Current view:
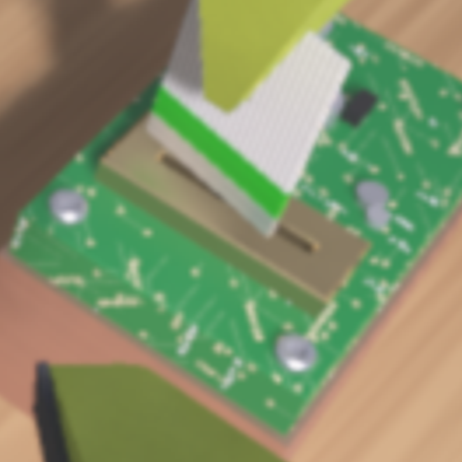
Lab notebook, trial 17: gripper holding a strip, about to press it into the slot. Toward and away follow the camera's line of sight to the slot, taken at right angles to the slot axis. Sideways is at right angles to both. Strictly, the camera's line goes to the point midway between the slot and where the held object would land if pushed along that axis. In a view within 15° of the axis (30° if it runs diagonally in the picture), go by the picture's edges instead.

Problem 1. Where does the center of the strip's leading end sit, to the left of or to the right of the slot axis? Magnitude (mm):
left, 5 mm

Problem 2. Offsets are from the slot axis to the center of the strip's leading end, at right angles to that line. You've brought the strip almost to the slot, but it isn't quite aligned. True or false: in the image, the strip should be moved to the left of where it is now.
False

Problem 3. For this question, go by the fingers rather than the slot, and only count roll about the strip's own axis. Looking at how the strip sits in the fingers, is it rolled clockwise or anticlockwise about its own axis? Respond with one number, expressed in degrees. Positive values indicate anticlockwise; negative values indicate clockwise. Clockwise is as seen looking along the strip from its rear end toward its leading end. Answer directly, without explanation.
-13.3

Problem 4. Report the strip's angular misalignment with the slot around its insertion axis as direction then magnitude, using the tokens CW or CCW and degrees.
CW 14.7

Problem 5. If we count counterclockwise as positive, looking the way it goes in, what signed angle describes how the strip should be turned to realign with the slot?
14.7°

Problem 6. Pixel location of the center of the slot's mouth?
(234, 200)

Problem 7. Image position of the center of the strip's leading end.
(207, 180)

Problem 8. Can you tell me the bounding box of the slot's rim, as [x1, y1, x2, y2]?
[155, 150, 316, 252]

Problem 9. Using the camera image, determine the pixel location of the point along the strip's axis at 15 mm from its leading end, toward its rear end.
(233, 113)

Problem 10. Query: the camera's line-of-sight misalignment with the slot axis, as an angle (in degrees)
44.0°

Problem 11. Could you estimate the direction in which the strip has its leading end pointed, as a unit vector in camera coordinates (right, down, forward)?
[-0.08, 0.65, 0.75]

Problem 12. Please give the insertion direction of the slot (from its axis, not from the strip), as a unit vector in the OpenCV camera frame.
[-0.08, 0.62, 0.78]

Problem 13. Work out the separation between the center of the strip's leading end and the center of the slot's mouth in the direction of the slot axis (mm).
2 mm

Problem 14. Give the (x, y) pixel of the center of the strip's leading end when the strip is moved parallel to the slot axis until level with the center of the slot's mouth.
(203, 189)

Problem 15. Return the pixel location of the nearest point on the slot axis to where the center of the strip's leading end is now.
(239, 190)
